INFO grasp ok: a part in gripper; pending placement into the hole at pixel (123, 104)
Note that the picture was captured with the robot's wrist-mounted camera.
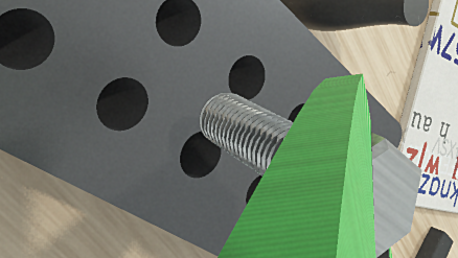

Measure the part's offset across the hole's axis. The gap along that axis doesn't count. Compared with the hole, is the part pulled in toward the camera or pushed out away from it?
Pushed out
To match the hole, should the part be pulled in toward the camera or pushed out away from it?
Pulled in
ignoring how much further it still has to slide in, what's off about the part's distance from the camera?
it's too far
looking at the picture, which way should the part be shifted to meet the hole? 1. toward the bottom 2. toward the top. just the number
1
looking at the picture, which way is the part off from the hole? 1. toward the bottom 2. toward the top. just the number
2
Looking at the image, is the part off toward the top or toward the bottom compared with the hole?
It's off toward the top of the image.
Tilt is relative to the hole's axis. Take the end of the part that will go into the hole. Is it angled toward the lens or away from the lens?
Away from the lens
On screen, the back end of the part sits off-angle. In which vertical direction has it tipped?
Down
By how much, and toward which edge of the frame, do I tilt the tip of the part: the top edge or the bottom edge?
6° toward the bottom edge
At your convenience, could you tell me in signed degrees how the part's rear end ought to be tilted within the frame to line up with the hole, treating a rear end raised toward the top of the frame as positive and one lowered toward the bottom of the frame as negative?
+6°
